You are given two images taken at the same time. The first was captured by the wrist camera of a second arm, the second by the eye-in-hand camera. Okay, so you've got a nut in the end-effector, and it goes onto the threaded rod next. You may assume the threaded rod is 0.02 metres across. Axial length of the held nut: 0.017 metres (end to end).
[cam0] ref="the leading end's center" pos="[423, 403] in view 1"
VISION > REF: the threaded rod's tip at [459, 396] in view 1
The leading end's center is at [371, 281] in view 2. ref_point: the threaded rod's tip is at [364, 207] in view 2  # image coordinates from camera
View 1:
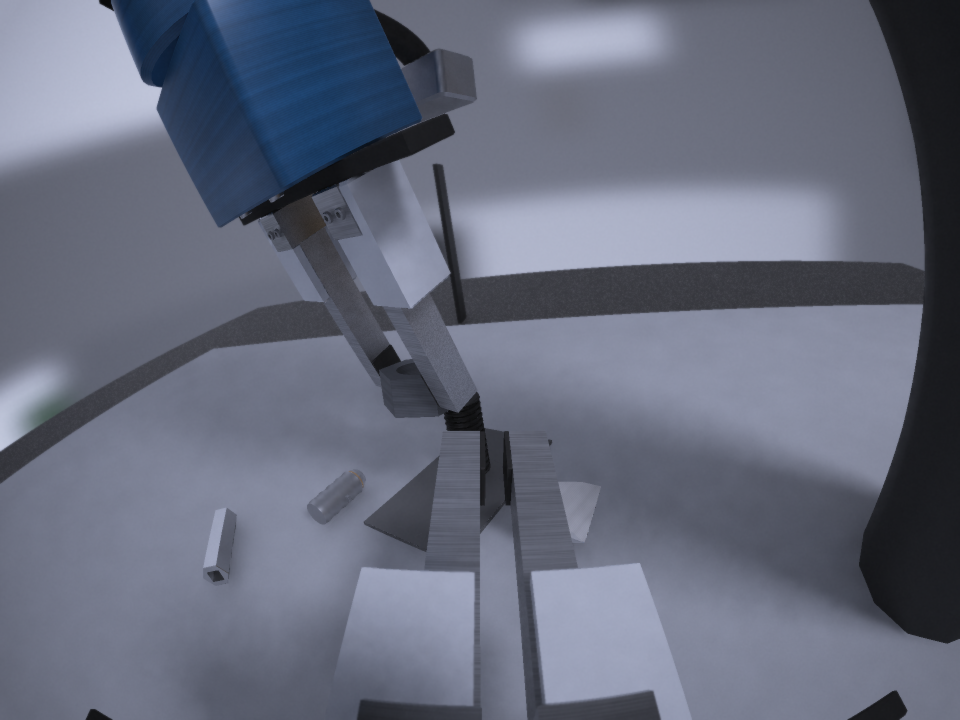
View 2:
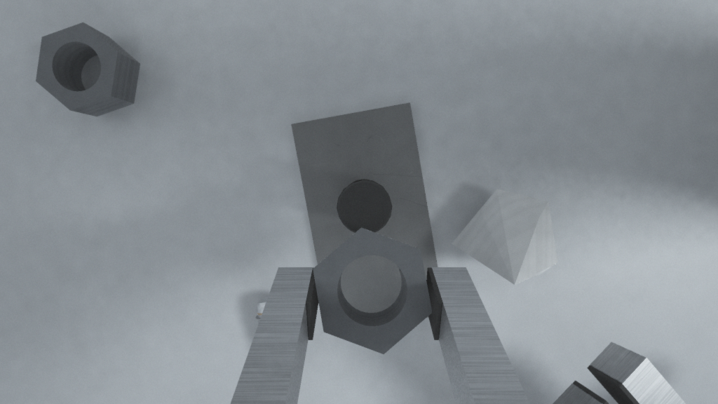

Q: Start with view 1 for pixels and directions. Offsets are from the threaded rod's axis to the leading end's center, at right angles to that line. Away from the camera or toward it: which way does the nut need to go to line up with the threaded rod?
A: away

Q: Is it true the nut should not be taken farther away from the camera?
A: No

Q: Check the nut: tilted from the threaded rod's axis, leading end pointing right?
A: No

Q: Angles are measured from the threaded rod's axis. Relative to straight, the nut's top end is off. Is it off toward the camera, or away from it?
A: away

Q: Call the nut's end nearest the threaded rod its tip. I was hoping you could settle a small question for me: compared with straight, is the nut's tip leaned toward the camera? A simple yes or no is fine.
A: Yes

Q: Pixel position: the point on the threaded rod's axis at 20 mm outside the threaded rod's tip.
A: [453, 359]

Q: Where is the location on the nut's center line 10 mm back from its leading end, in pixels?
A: [420, 382]

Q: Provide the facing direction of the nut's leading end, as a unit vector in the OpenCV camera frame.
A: [0.07, 0.96, 0.26]

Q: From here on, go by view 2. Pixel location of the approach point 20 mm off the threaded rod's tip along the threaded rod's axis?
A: [365, 213]

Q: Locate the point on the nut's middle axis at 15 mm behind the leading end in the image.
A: [372, 289]

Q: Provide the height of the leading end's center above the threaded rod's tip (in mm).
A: 8 mm

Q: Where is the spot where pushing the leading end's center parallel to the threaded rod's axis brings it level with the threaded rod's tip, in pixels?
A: [370, 275]

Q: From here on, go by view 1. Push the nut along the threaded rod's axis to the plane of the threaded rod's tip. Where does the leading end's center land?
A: [426, 419]

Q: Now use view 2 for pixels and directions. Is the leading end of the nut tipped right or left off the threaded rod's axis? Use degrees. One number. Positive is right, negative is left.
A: 1

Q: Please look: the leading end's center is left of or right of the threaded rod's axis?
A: Right
